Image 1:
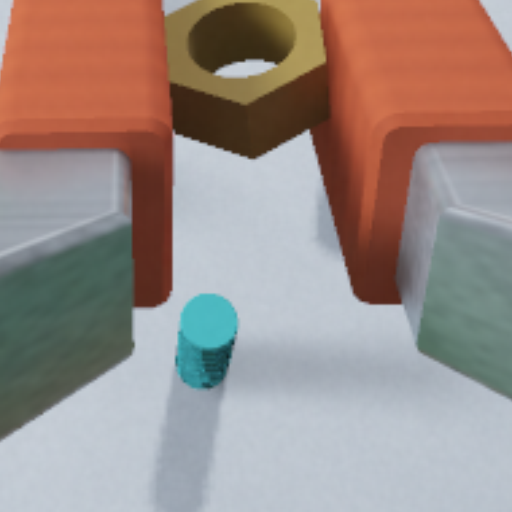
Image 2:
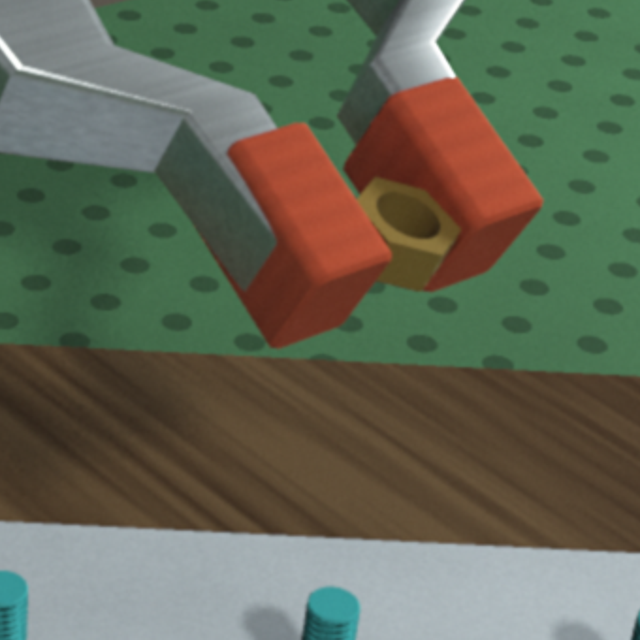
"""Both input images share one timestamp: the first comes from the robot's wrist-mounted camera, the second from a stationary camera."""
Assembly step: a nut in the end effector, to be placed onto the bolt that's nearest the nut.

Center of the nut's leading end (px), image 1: x=249, y=96
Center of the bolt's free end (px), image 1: x=209, y=320
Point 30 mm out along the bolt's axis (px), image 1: x=231, y=194
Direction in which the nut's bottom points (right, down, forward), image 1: [0.17, 0.72, 0.67]
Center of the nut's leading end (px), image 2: x=386, y=254
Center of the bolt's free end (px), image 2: x=334, y=603
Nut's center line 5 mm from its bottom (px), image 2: x=408, y=216
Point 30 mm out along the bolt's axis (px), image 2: x=367, y=379
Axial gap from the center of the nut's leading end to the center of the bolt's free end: 45 mm
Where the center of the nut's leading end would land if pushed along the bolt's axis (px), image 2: x=333, y=603
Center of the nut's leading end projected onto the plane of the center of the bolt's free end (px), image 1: x=209, y=320
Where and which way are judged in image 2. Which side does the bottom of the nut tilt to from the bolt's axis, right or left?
Left
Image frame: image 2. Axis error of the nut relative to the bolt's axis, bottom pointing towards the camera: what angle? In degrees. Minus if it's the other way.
-3.9
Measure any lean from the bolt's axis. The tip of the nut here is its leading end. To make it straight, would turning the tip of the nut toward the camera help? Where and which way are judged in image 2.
Yes
